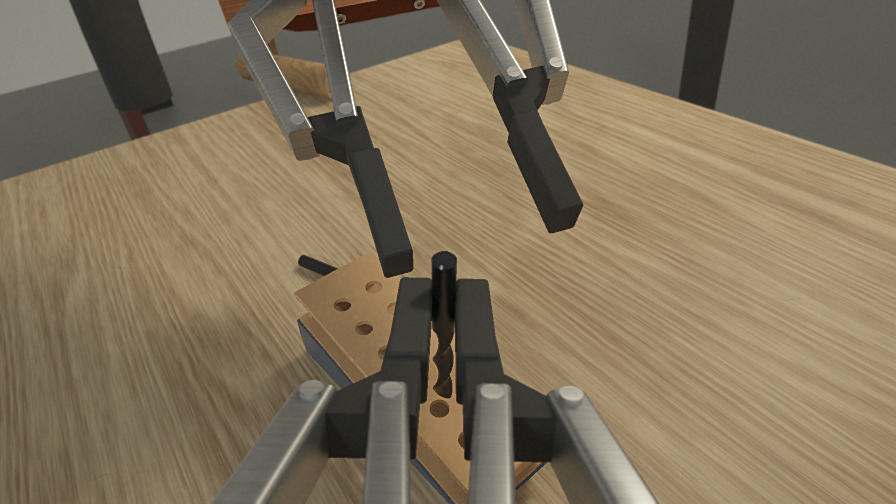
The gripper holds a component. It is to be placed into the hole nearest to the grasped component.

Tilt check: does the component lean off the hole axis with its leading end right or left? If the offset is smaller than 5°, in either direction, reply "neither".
neither
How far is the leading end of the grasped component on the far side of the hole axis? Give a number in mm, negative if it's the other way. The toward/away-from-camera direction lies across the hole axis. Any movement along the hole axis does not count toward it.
-1
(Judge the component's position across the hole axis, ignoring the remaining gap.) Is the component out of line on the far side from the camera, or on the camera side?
On the camera side, 1 mm.
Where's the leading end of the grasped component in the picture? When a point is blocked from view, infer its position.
(442, 392)
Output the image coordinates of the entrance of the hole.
(439, 408)
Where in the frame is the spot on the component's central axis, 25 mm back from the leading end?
(443, 348)
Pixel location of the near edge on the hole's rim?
(439, 417)
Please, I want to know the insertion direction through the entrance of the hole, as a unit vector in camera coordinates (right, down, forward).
[-0.02, 0.71, 0.70]
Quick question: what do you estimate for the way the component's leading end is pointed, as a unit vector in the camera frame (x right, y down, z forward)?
[-0.01, 0.70, 0.71]
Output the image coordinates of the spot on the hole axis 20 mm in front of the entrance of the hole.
(440, 375)
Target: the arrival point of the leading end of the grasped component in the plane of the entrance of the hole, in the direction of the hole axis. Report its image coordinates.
(442, 411)
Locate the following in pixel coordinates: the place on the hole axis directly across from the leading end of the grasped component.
(439, 389)
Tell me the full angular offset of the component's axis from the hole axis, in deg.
1°
